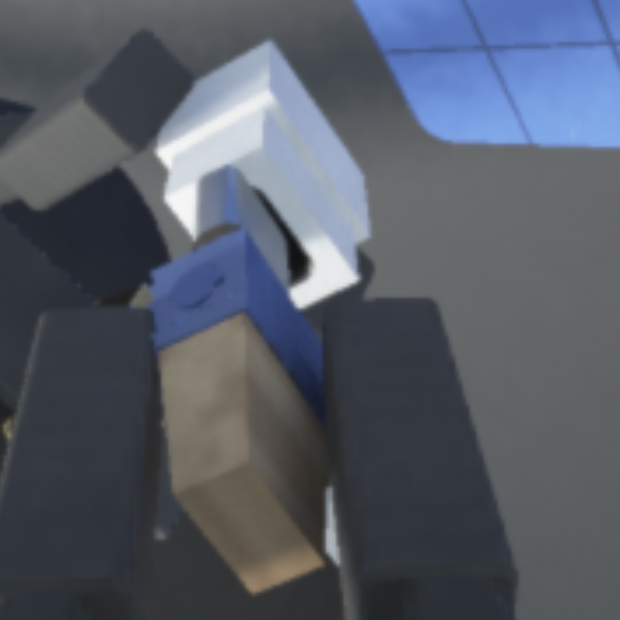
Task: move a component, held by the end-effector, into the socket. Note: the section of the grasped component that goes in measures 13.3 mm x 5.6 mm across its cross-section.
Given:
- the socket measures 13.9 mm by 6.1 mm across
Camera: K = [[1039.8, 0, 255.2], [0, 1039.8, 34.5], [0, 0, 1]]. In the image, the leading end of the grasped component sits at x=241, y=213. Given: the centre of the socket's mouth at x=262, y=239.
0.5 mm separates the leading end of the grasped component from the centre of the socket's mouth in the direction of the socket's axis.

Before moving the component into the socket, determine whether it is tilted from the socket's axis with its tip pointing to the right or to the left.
left
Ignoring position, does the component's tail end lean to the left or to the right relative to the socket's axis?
right
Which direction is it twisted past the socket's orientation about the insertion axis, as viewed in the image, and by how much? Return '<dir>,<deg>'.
clockwise,4
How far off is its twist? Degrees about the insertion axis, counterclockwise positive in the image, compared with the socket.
-4
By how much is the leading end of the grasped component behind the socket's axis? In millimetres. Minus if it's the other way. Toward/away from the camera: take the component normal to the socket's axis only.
-4
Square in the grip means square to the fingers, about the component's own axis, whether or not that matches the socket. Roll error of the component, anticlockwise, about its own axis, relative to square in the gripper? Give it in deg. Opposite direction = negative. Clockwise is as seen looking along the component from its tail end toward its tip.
28
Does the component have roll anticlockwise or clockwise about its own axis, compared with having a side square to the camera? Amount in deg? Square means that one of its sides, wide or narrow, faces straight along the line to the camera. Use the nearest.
28° anticlockwise
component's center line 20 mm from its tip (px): x=244, y=332
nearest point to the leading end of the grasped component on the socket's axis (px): x=262, y=242
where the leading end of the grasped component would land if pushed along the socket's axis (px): x=241, y=210
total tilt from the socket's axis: 4°
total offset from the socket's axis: 5 mm
